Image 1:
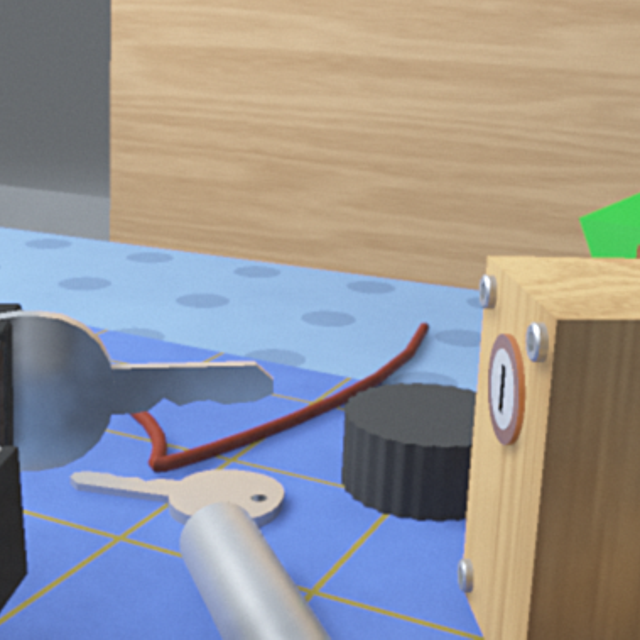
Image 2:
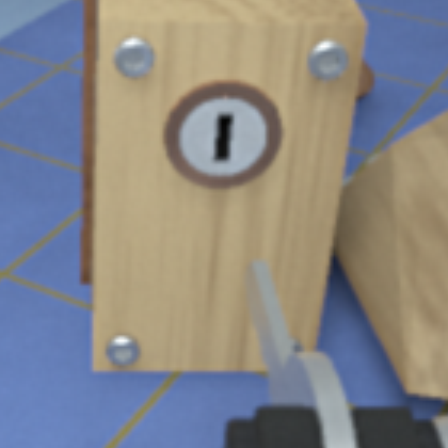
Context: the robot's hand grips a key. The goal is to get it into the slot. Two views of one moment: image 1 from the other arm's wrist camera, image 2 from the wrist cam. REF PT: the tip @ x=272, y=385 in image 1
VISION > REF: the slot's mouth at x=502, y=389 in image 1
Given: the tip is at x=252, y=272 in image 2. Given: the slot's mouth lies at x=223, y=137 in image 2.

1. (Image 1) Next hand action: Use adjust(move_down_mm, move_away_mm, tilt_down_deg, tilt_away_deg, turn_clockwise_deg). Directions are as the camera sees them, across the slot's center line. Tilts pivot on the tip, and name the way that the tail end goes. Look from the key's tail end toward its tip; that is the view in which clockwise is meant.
adjust(0.9, 0.3, -1, 2, 0)
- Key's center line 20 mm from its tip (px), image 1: x=149, y=388
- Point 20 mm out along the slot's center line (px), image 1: x=389, y=389
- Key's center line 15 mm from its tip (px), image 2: x=272, y=342
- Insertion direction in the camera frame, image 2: [-0.02, -0.58, 0.81]
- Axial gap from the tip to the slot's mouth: 39.8 mm
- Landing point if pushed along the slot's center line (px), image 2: x=223, y=132
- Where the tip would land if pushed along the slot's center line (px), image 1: x=502, y=383
